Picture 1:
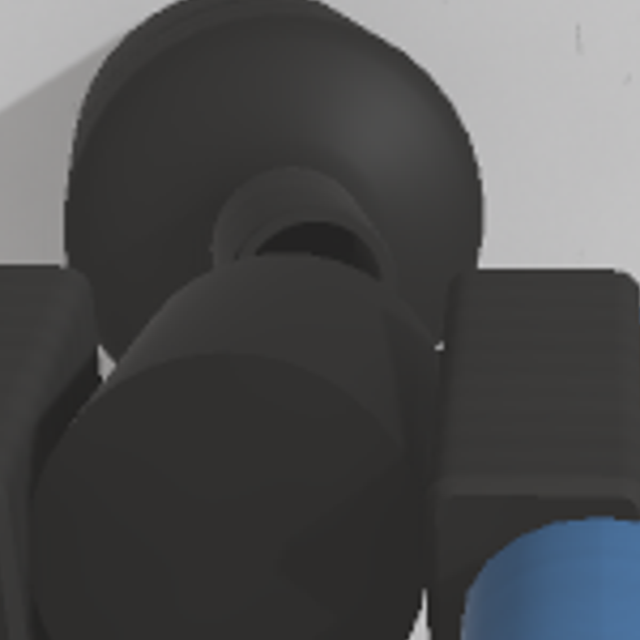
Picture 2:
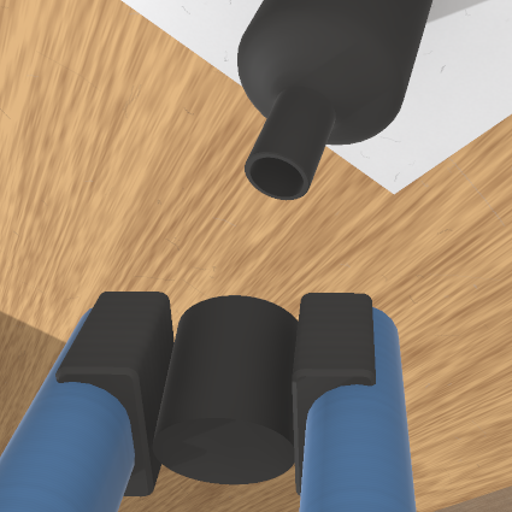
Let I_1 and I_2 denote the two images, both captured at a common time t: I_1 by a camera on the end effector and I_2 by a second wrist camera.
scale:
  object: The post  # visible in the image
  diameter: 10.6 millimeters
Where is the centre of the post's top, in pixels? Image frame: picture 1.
(312, 292)
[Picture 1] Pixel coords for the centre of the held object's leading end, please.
(288, 416)
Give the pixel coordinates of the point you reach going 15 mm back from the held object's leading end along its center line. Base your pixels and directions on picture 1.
(231, 543)
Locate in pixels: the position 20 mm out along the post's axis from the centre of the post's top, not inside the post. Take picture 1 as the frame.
(353, 374)
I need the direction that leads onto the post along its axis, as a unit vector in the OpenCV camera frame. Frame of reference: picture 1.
[-0.22, 0.00, 0.98]
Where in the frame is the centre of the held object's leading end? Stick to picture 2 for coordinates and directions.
(241, 331)
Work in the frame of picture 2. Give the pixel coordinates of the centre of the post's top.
(276, 177)
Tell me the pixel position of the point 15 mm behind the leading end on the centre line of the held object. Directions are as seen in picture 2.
(225, 447)
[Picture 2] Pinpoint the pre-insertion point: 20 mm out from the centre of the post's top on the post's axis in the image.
(230, 283)
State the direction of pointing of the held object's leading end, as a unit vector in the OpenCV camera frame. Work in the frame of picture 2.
[0.02, -0.67, 0.75]
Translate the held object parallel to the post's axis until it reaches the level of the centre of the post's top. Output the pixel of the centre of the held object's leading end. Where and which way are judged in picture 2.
(300, 181)
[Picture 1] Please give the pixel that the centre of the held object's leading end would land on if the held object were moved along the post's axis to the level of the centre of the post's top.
(248, 296)
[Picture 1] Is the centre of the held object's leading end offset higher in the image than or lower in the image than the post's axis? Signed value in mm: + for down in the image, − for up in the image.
0
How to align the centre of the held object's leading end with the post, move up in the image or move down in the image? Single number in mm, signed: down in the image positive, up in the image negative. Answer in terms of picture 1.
0
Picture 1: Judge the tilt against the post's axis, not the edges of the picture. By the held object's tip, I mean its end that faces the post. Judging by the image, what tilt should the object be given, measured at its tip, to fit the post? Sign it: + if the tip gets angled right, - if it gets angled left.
-14°
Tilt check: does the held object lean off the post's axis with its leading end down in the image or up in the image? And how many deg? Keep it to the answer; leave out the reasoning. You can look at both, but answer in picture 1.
Up, 3°
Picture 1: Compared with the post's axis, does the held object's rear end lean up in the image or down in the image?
Down
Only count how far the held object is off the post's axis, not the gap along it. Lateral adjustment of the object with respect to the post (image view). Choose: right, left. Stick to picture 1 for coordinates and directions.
Right
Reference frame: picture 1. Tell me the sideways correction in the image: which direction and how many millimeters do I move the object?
Right, 4 mm
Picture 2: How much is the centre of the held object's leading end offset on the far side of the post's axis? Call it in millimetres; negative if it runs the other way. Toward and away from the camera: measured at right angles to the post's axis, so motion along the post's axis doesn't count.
-1
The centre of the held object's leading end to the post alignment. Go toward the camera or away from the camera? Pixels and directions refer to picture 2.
Away
